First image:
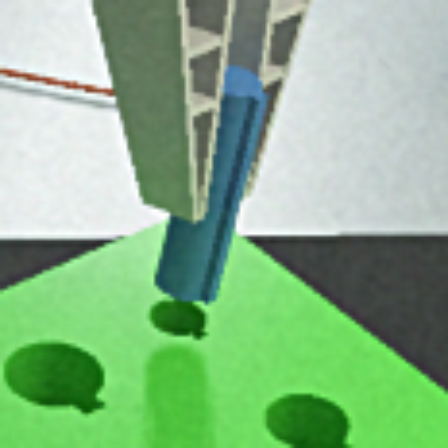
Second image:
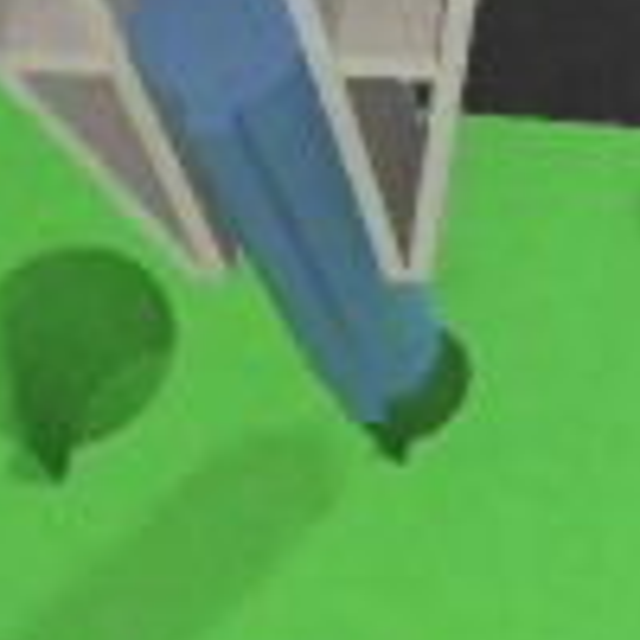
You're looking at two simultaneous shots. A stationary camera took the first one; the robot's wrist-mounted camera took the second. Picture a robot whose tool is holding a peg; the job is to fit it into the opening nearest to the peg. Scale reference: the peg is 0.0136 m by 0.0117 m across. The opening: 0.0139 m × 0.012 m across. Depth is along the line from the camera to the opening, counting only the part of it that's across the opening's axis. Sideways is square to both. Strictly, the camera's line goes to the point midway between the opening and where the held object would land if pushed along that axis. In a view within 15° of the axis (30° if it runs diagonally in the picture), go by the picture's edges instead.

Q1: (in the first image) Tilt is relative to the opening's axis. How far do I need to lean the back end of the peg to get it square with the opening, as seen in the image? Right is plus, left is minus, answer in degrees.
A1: -6°

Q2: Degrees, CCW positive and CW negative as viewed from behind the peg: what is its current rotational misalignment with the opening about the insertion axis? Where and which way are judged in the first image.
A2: 9°

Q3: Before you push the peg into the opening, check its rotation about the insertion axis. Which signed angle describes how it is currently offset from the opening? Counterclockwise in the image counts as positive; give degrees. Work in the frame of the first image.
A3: +9°

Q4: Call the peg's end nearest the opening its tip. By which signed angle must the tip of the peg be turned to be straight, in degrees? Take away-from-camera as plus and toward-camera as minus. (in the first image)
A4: +6°
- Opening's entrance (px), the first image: [177, 317]
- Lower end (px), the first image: [182, 284]
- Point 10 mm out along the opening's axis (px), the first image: [182, 279]
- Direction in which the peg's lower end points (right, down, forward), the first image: [-0.08, 0.82, 0.57]
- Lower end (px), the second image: [371, 338]
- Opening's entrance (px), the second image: [404, 380]
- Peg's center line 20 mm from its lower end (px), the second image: [317, 229]
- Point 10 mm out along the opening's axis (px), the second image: [365, 330]
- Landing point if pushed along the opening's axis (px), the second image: [404, 381]
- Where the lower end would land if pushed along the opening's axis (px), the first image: [178, 317]
